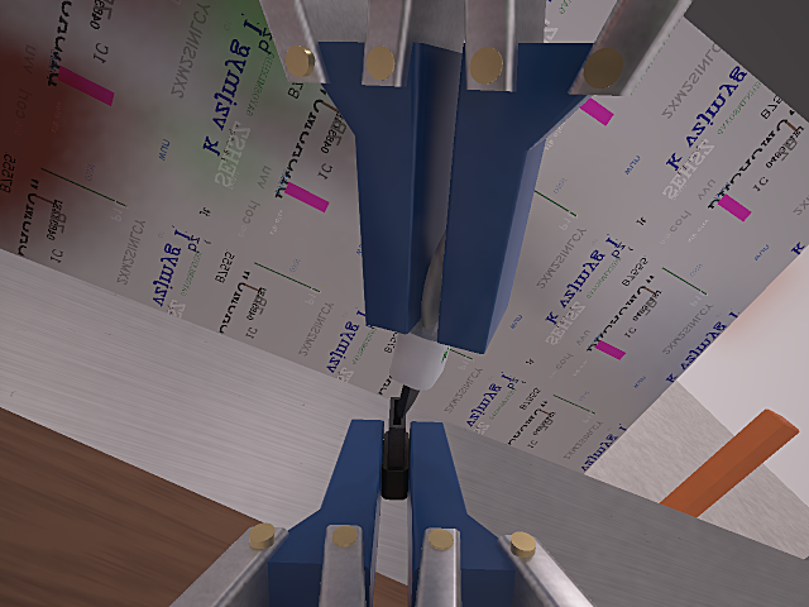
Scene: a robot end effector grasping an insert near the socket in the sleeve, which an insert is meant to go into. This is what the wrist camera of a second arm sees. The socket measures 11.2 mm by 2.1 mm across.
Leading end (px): [406, 408]
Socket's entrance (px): [397, 411]
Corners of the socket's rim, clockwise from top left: [394, 399], [401, 399], [401, 424], [393, 424]
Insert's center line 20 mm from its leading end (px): [424, 342]
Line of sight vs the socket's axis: 53 degrees
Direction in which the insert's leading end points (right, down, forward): [-0.20, 0.87, 0.44]
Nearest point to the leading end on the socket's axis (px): [398, 387]
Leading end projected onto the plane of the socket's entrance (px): [405, 434]

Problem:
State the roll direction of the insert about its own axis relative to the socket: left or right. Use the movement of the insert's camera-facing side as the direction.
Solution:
Left

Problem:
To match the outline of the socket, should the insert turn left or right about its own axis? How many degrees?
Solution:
23 degrees right

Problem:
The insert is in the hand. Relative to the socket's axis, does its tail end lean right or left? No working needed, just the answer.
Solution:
Right

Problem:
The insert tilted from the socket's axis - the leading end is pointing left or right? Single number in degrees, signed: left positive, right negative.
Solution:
10

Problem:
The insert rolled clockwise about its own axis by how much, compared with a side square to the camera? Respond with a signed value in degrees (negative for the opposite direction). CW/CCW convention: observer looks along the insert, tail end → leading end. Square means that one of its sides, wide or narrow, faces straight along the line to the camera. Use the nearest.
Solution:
13

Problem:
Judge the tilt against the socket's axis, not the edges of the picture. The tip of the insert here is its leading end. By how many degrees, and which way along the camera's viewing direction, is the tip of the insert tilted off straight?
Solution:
4° away from the camera

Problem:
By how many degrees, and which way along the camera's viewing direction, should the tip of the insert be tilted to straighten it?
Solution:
4° toward the camera

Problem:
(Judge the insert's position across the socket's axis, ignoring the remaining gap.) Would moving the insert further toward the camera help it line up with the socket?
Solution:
No
